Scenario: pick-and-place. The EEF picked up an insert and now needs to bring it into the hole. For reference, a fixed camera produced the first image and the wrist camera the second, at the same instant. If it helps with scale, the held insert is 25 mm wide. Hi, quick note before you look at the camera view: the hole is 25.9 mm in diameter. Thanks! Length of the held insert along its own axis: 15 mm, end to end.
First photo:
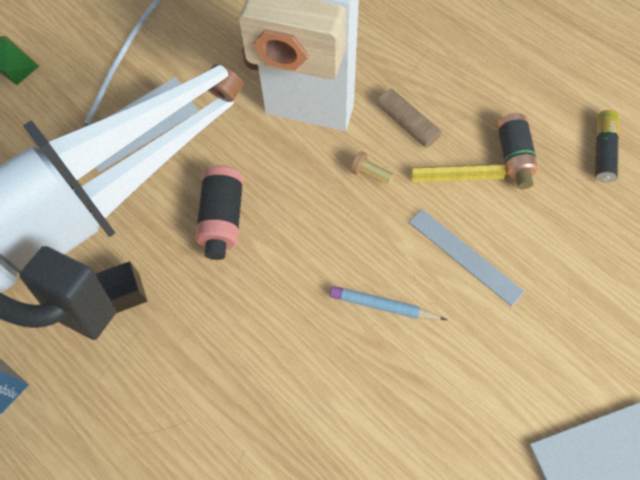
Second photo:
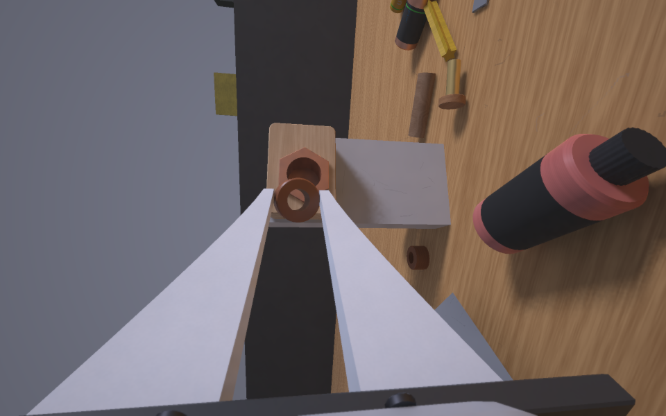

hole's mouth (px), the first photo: [280, 52]
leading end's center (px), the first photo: [228, 75]
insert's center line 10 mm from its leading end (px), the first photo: [220, 86]
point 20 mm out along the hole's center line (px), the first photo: [272, 73]
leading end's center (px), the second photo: [294, 199]
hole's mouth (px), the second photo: [304, 173]
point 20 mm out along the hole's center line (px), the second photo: [305, 164]
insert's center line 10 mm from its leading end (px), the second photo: [297, 200]
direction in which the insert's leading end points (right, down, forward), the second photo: [-0.32, -0.05, 0.95]
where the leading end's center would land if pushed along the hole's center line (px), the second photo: [294, 210]
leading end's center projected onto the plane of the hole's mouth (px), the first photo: [242, 38]
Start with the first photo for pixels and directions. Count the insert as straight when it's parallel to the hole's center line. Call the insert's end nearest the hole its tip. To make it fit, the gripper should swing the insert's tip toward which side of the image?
Left
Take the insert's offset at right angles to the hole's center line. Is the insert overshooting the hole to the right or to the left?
left
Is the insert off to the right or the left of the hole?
It's off to the left.
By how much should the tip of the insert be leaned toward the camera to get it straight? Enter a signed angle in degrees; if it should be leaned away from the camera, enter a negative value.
-14.8°
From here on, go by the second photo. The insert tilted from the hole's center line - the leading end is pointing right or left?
left
